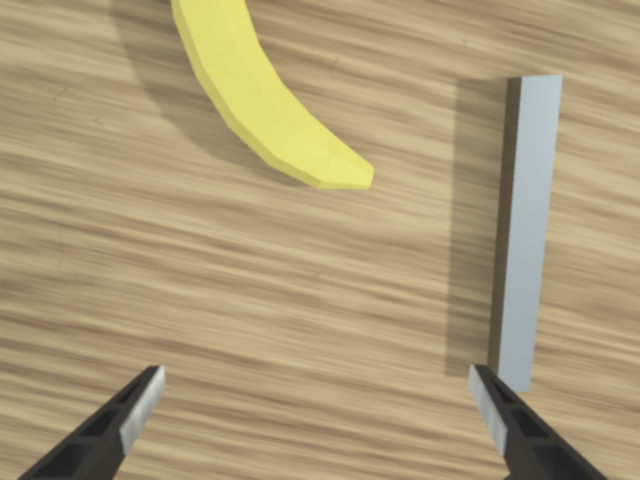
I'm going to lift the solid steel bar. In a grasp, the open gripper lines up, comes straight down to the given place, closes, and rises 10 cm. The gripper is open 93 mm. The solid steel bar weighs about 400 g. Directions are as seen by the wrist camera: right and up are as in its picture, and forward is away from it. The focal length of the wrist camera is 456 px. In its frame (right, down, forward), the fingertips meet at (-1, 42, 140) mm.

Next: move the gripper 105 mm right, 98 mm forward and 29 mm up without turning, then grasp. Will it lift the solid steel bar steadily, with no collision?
Yes.
